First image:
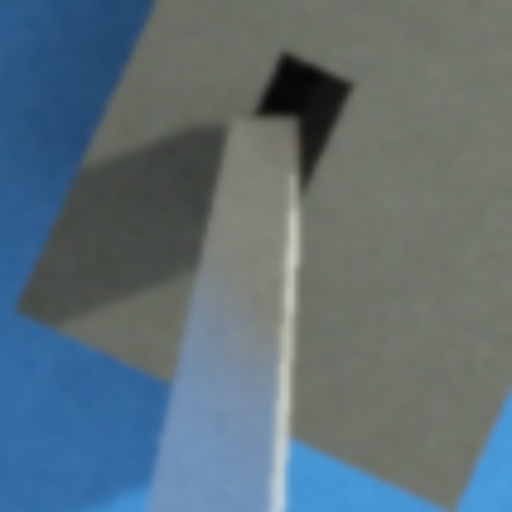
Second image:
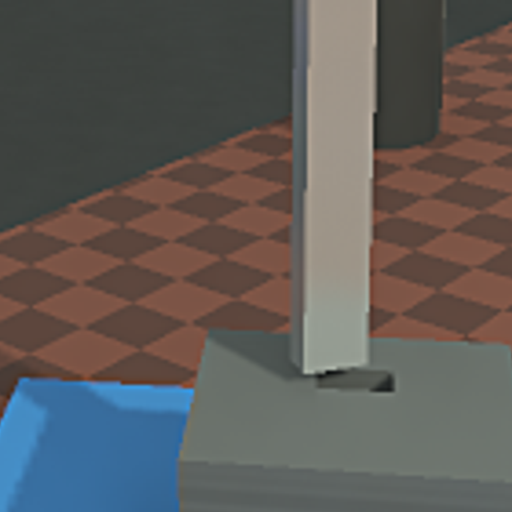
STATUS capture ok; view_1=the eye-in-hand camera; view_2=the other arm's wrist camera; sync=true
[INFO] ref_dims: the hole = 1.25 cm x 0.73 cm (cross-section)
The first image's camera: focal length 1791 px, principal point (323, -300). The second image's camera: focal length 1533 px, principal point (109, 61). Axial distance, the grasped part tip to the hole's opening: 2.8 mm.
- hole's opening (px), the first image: (290, 129)
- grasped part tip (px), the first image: (264, 179)
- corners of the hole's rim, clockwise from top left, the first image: (282, 50), (355, 83), (297, 207), (225, 174)
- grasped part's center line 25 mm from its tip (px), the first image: (253, 267)
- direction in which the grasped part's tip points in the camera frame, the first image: [0.00, 0.00, 1.00]
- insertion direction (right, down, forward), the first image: [0.00, 0.00, 1.00]
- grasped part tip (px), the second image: (328, 361)
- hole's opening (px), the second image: (355, 379)
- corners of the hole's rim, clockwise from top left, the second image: (317, 367), (393, 371), (394, 392), (315, 388)
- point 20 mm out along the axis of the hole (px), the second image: (358, 267)
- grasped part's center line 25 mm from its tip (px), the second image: (331, 220)
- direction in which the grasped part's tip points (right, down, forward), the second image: [0.02, 0.96, 0.28]
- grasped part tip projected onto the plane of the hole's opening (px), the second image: (327, 376)
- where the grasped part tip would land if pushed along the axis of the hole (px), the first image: (265, 171)

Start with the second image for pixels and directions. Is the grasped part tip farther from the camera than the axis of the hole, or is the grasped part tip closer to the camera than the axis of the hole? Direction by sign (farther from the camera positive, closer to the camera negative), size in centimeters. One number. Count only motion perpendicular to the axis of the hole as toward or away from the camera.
0.05

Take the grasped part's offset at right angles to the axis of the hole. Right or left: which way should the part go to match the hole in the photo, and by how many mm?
Right, 4.4 mm

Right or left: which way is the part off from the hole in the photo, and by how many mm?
Left, 4.4 mm

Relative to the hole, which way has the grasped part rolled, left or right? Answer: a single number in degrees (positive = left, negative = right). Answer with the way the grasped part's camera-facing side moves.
-25

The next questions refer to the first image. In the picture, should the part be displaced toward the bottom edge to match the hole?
No

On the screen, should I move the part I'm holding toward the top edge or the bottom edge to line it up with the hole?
top

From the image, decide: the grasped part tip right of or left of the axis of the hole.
left
